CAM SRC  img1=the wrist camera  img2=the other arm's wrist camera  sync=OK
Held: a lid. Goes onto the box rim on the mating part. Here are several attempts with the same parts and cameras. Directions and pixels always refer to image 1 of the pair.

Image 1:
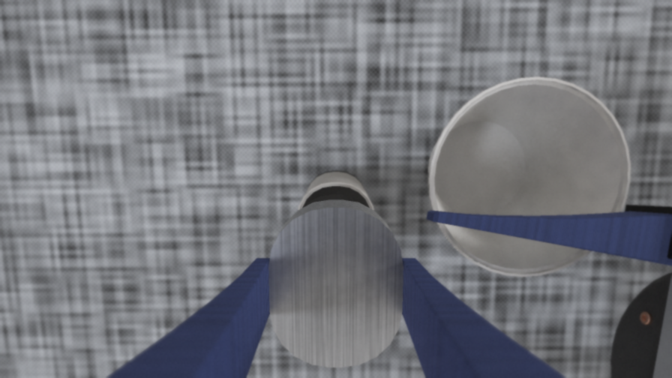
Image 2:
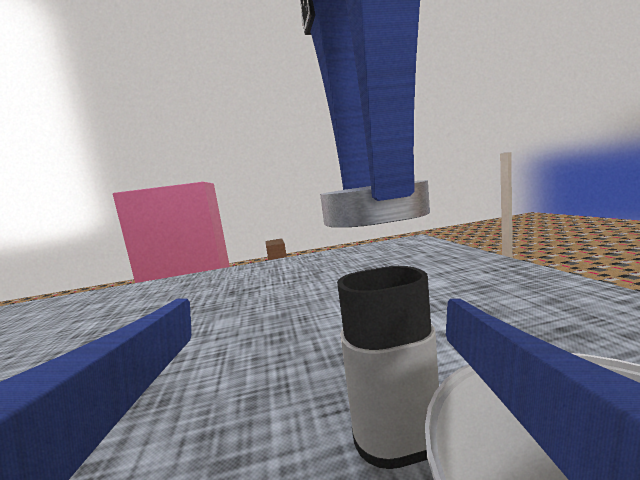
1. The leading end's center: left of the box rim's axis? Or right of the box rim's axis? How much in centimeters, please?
0.00 cm
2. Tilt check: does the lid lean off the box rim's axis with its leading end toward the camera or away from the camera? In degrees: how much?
0.0°
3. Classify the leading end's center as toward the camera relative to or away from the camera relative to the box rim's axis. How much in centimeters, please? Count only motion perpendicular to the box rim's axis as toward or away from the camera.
0.00 cm
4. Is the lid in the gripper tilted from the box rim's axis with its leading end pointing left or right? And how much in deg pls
0.0°
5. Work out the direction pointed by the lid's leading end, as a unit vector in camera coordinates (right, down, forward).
[0.00, -0.13, 0.99]

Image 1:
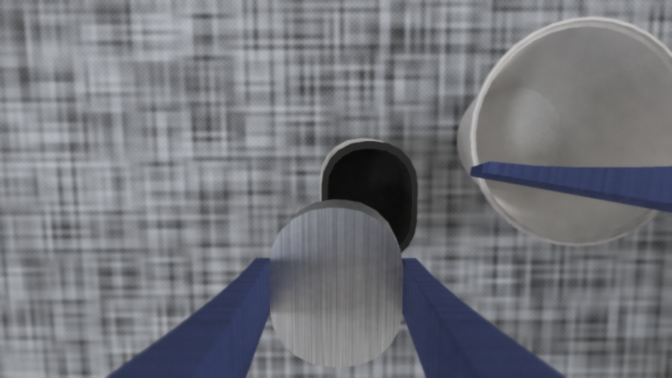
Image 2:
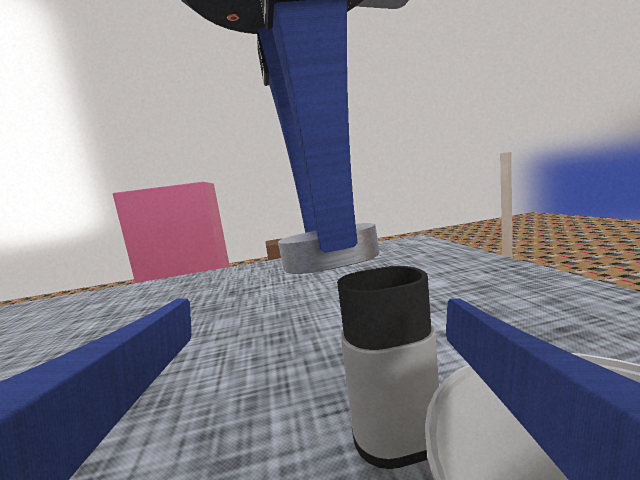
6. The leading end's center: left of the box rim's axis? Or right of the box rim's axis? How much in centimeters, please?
0.94 cm left
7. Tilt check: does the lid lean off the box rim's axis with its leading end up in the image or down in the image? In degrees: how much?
2.2° up
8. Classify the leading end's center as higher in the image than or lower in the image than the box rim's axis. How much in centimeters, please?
1.83 cm lower
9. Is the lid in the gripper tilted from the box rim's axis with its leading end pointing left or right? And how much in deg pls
3.3° right
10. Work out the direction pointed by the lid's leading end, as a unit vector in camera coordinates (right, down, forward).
[0.06, -0.14, 0.99]

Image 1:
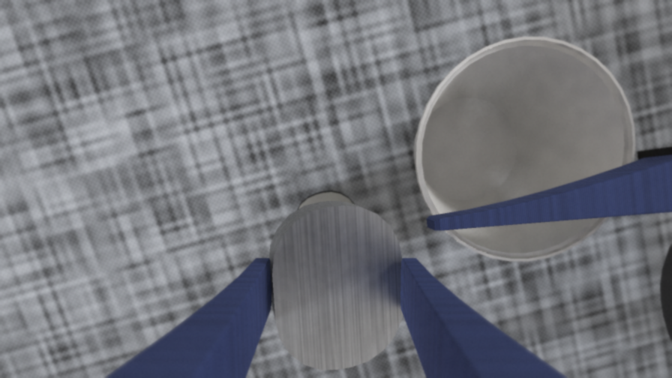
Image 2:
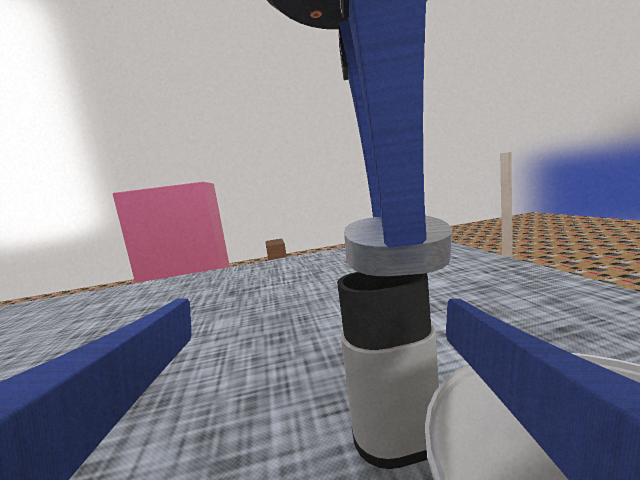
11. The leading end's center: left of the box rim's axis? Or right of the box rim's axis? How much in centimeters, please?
0.15 cm left
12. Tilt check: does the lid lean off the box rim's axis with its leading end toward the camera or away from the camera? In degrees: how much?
1.7° away
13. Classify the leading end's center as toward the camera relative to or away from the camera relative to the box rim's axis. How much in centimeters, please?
0.72 cm toward
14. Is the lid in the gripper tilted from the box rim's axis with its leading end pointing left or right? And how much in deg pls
11.7° left
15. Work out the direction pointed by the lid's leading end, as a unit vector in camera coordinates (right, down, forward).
[-0.24, -0.07, 0.97]

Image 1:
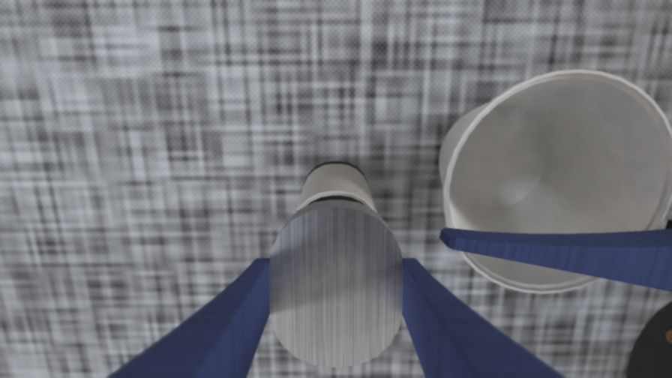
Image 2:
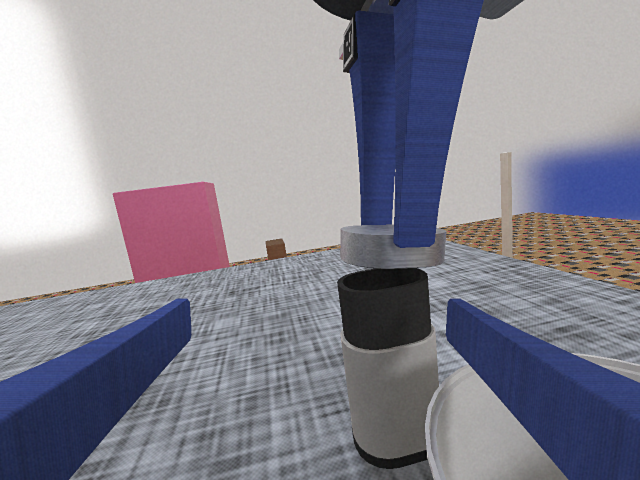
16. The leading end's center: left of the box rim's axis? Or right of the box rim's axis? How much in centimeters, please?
0.00 cm
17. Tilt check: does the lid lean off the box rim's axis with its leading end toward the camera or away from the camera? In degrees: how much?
7.7° away
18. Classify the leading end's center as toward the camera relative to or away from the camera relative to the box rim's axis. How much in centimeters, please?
0.48 cm toward
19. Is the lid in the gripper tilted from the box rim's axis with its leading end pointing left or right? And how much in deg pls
0.0°
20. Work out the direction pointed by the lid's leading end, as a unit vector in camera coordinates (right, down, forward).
[0.00, -0.13, 0.99]
